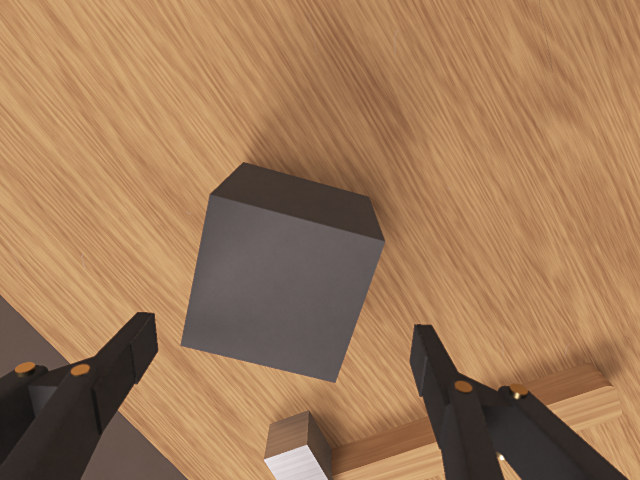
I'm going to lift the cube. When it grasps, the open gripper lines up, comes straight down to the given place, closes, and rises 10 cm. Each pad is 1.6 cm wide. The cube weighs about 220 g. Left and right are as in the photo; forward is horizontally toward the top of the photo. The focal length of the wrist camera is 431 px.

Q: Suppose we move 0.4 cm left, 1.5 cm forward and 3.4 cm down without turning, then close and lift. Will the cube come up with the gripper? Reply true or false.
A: true

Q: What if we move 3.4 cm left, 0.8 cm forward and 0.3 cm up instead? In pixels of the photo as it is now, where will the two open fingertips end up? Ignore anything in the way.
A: (53, 315) and (316, 327)

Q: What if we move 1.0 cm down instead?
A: (166, 317) and (406, 328)

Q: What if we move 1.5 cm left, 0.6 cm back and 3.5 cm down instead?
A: (152, 300) and (361, 309)

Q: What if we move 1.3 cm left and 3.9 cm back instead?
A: (136, 417) and (370, 427)

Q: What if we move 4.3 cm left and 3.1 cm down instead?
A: (84, 291) and (298, 301)

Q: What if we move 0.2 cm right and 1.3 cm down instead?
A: (173, 314) and (409, 324)

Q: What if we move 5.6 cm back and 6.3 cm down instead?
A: (213, 357) and (382, 365)
